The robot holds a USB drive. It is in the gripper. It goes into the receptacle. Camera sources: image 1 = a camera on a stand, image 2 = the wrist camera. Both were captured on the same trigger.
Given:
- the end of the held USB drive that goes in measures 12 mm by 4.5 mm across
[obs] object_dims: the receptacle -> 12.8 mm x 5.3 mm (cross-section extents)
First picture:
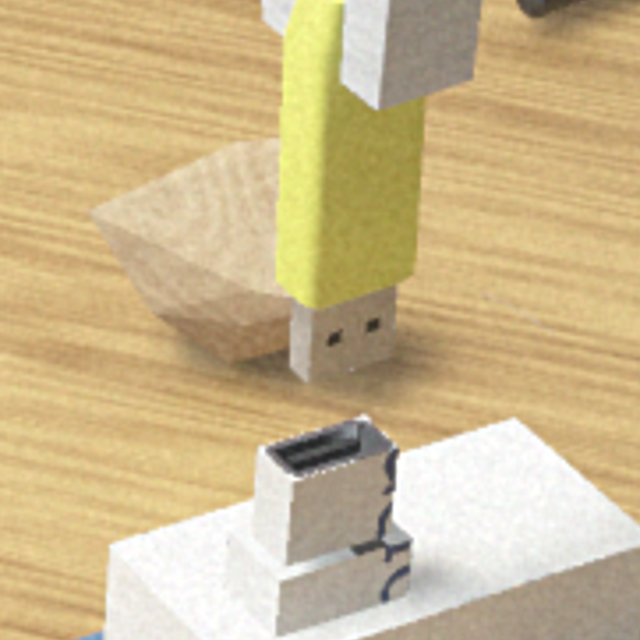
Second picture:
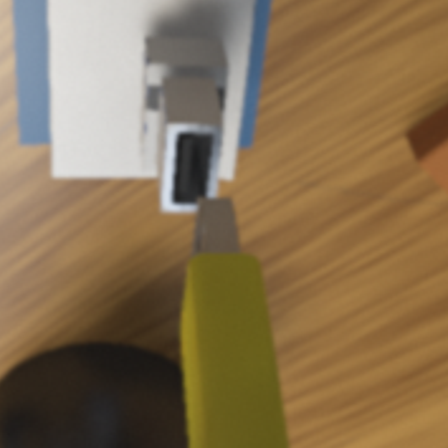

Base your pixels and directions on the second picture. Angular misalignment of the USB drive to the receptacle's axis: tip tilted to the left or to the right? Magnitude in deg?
Right, 1°
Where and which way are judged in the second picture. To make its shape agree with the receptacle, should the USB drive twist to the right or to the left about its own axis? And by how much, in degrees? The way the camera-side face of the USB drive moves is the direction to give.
0°
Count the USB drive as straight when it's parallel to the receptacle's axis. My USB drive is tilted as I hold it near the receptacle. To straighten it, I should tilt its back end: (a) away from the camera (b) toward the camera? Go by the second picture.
b
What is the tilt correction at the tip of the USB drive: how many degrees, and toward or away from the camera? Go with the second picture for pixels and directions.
2° away from the camera
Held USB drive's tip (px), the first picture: (341, 362)
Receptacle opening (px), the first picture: (328, 447)
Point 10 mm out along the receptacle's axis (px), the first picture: (335, 379)
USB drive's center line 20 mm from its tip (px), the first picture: (348, 220)
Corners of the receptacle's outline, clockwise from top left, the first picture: (272, 450), (361, 423), (385, 445), (295, 472)
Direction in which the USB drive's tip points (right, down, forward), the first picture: [0.07, 0.80, 0.59]
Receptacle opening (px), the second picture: (191, 169)
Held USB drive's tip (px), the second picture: (210, 231)
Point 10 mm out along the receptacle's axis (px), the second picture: (198, 212)
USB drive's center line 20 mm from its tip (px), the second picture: (225, 344)
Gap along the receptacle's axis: 13.5 mm
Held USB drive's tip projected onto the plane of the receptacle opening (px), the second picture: (201, 171)
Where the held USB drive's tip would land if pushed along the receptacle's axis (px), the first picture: (332, 454)
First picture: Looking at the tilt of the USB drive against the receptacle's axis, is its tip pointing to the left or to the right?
Right
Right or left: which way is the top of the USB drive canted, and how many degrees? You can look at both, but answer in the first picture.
Left, 2 degrees
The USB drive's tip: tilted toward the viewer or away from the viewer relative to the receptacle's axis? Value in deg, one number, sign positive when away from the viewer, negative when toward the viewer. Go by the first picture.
1
